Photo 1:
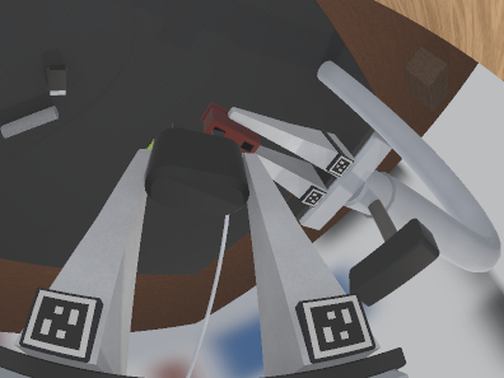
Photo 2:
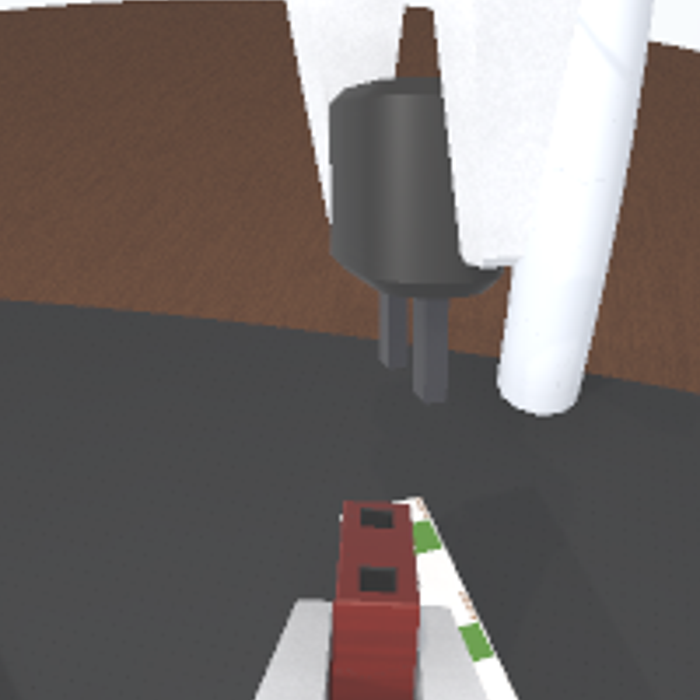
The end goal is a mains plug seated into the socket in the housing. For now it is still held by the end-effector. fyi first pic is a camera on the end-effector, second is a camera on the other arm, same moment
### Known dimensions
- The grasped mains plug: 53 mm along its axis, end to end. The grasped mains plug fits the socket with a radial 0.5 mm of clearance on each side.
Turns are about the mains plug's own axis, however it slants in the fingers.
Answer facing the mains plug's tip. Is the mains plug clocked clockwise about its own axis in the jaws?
No
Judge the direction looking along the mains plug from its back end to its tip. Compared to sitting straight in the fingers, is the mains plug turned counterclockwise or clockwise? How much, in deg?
Clockwise, 11°
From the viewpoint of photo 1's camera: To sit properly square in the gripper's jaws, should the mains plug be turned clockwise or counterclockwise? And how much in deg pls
Counterclockwise, 11°
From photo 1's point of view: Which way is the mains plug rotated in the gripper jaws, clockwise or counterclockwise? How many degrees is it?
Clockwise, 11°
